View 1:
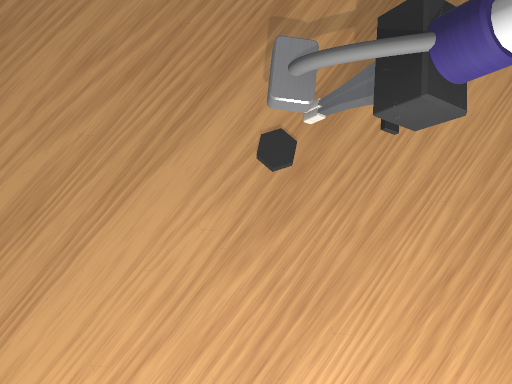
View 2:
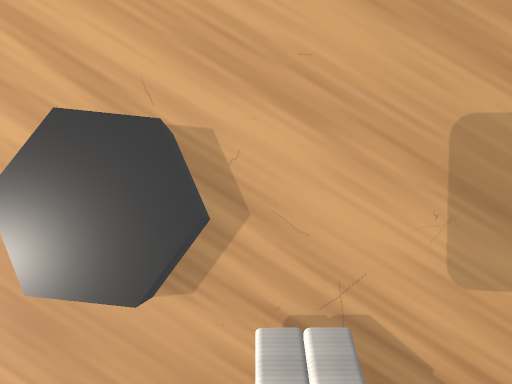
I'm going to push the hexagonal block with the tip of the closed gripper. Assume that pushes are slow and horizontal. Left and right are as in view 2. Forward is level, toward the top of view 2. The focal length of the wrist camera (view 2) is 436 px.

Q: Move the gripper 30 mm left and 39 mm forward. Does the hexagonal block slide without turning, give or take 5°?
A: No

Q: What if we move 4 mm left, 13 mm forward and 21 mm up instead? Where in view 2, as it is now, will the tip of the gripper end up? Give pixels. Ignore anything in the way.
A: (290, 297)

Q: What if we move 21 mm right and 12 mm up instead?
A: (417, 361)
